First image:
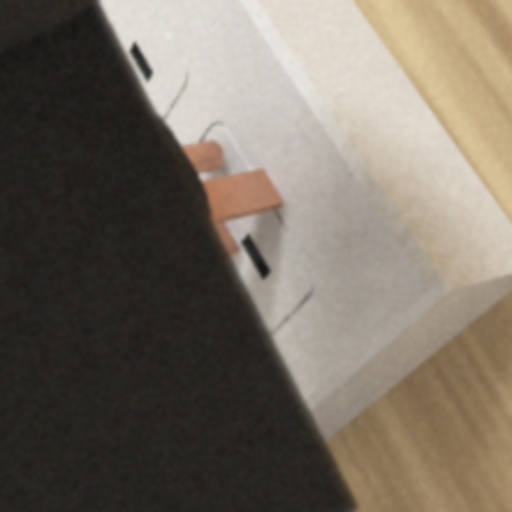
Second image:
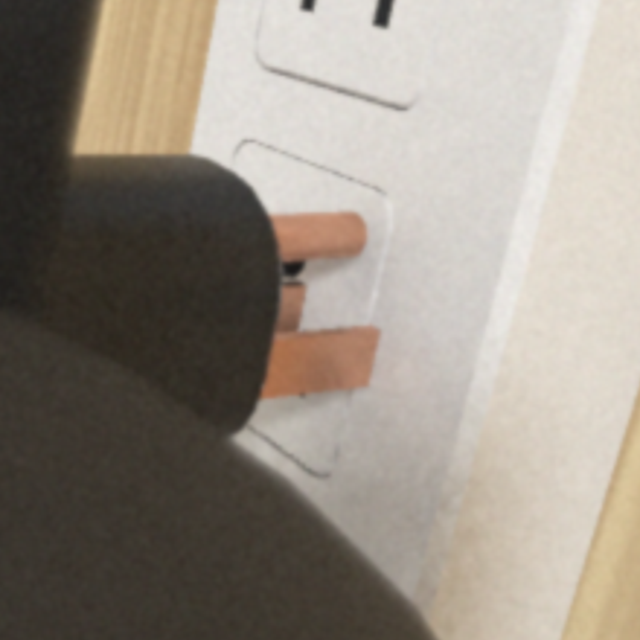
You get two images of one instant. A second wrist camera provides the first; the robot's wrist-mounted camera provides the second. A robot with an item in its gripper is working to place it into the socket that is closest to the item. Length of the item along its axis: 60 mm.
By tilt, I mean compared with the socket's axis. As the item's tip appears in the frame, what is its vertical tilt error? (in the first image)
Tip tilted up
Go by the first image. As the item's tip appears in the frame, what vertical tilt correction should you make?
Tip tilted down
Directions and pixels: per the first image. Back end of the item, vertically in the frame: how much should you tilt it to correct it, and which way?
3°, up
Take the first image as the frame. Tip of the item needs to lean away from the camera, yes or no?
No
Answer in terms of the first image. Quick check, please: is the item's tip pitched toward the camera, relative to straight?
No
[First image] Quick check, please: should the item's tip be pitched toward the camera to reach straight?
Yes
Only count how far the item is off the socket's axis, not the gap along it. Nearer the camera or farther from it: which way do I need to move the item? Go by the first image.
Farther from it.
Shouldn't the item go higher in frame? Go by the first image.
No
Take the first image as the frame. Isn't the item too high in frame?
Yes
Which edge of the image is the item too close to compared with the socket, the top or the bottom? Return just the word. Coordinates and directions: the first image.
top
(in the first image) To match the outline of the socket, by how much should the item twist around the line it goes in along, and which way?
Anticlockwise, 3°.
